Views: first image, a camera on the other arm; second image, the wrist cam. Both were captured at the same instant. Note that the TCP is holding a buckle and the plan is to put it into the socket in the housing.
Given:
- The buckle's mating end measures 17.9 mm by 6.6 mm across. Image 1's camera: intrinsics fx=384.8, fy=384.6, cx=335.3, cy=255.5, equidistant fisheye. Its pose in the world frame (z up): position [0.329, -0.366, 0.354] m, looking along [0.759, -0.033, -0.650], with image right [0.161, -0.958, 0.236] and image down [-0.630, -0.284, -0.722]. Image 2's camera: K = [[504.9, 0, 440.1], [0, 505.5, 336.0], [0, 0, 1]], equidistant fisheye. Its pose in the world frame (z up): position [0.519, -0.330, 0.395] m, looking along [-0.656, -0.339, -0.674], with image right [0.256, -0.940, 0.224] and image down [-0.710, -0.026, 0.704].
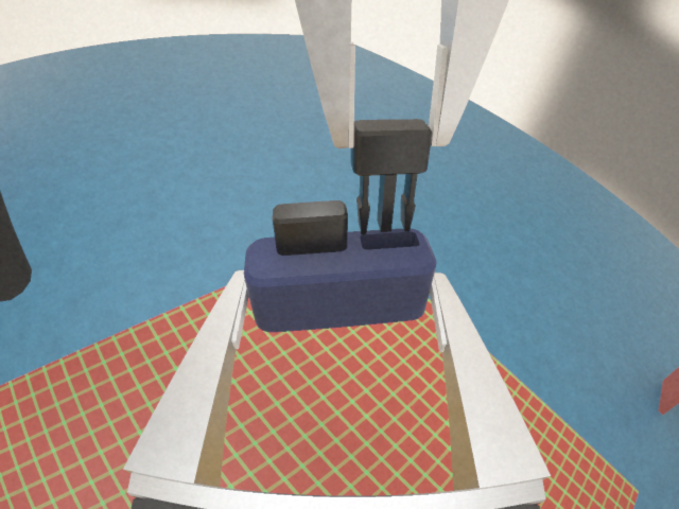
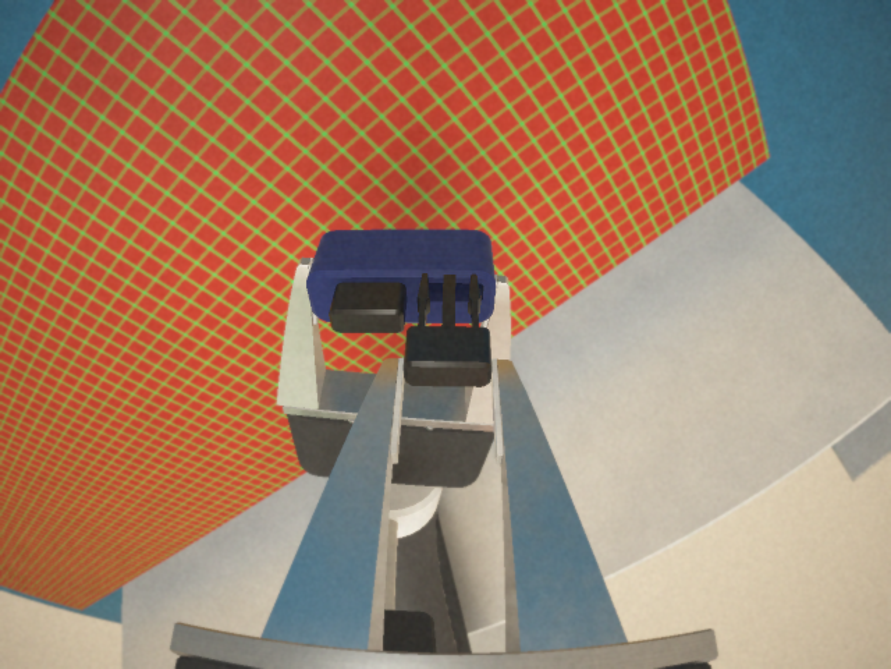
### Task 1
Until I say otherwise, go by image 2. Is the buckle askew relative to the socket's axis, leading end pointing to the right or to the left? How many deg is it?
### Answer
1° right
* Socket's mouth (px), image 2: (452, 292)
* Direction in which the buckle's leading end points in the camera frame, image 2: [0.03, -0.72, 0.69]
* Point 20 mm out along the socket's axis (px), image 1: (395, 187)
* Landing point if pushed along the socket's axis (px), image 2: (449, 279)
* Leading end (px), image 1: (383, 226)
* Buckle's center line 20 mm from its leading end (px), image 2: (448, 330)
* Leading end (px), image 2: (449, 282)
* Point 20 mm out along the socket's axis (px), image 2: (452, 339)
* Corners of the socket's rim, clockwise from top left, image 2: (421, 282), (483, 283), (482, 302), (422, 301)
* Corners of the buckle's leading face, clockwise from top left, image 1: (358, 222), (405, 219), (410, 231), (361, 234)
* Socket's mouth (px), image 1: (389, 240)
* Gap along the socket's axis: 1.6 mm
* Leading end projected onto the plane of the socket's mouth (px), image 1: (383, 230)
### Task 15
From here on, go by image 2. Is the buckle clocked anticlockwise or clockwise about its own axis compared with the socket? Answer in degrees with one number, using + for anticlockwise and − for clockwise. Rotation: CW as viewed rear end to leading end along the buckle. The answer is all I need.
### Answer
0
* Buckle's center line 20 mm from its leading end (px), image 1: (388, 174)
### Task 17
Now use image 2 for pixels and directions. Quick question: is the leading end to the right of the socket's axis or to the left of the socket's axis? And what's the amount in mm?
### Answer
1.0 mm left
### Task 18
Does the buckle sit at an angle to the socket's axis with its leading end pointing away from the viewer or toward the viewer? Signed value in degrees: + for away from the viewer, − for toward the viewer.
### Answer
-1
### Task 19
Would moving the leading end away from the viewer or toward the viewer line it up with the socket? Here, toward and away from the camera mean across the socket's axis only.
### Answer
Away
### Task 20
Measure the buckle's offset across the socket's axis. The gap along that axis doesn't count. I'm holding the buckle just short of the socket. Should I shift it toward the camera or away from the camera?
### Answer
I should shift it away from the camera.
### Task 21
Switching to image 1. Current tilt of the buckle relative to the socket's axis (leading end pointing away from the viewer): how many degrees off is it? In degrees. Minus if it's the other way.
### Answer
+1
